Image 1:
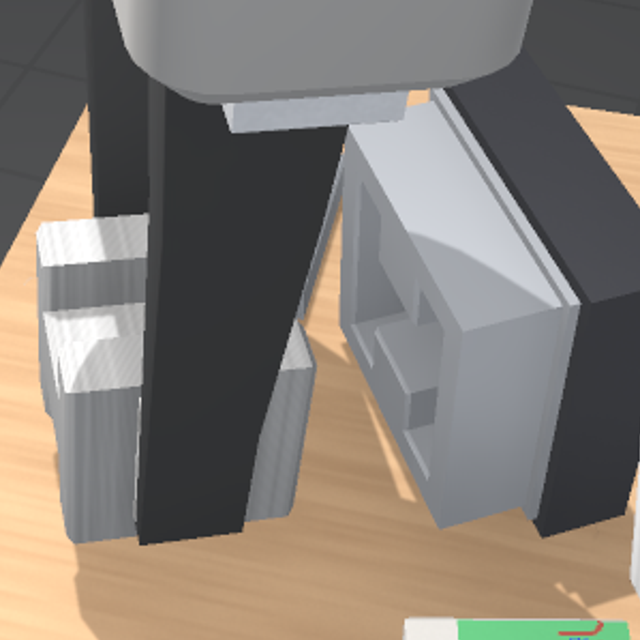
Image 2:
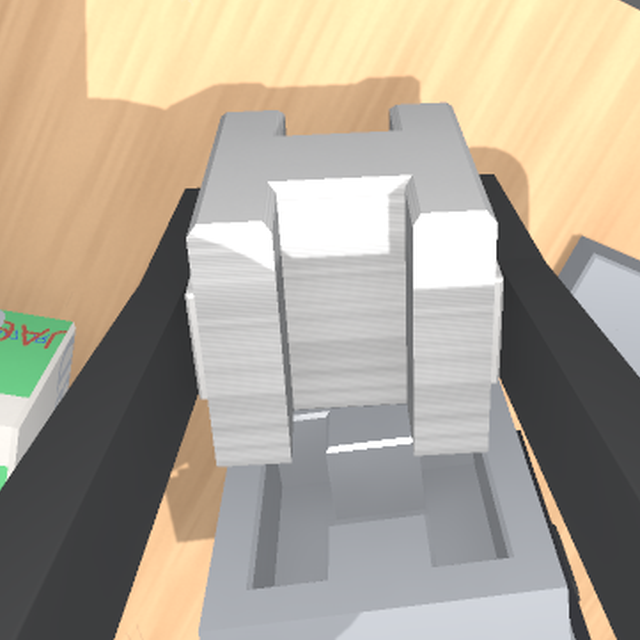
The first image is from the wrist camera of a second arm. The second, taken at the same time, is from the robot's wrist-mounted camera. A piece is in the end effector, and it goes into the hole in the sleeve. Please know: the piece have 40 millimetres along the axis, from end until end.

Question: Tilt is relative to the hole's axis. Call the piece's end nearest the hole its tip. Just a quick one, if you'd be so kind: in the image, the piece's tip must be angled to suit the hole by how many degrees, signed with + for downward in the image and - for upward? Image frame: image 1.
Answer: -8.0°
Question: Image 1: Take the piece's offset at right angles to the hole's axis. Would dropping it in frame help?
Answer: No
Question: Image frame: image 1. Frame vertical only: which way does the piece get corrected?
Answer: Toward the top
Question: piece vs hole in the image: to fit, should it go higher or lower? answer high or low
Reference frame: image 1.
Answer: high
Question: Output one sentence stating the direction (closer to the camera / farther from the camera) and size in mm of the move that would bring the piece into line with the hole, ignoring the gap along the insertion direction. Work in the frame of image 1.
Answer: Move it 2 mm farther from the camera.
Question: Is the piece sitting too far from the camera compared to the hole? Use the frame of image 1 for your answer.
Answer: No
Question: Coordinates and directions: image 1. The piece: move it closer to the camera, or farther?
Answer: Farther
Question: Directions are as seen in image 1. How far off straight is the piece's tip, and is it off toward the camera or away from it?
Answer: 1.8°, away from the camera
